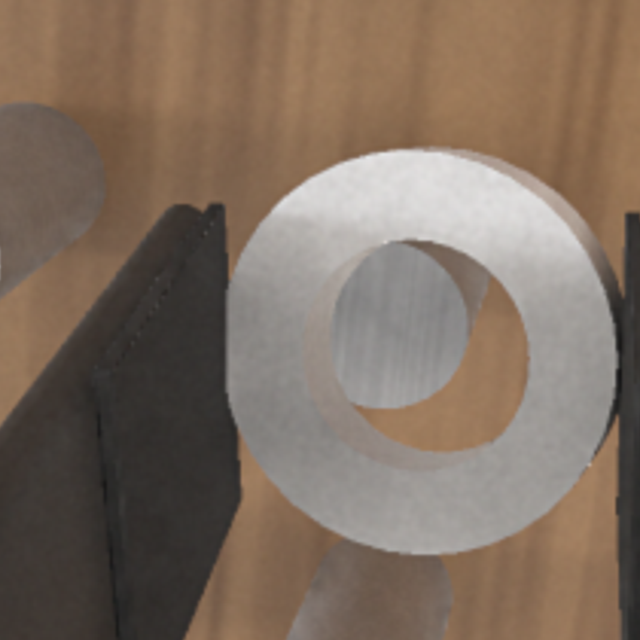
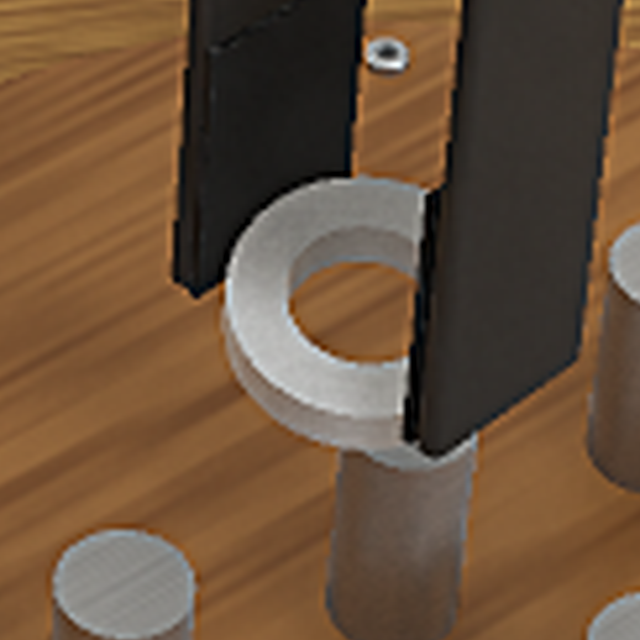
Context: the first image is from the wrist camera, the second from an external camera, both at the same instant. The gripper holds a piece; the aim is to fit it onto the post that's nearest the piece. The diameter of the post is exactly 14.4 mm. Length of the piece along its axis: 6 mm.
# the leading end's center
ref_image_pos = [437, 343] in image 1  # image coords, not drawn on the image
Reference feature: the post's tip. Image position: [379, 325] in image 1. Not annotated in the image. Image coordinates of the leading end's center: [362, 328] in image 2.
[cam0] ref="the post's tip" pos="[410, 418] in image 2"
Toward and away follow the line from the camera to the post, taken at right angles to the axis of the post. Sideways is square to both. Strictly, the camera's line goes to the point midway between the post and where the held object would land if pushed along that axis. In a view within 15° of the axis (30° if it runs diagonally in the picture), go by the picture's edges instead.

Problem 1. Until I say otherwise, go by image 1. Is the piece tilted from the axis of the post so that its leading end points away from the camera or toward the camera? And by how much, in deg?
Away, 5°

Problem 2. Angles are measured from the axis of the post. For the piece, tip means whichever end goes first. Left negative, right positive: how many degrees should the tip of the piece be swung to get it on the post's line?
-11°

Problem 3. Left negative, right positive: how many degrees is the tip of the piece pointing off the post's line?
11°

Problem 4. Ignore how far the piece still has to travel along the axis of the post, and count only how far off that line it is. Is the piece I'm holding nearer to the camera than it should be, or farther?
It's nearer than it should be.

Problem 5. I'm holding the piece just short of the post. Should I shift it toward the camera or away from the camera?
I should shift it away from the camera.

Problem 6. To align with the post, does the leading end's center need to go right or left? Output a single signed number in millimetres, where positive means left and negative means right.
+5

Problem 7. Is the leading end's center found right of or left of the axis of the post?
Right

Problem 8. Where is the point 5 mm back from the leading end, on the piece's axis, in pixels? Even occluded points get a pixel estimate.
[420, 353]

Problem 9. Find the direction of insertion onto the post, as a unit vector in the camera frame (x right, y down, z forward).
[0.05, -0.33, 0.94]

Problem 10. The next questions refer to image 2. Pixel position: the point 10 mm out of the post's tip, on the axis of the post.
[417, 351]

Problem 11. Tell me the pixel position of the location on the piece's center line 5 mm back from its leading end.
[365, 302]

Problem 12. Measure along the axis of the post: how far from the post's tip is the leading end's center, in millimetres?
10 mm

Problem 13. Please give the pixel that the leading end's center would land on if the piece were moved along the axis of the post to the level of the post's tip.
[356, 397]

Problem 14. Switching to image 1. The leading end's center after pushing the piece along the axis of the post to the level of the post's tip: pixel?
[453, 304]

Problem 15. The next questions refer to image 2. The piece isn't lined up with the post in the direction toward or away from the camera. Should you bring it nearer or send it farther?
Nearer
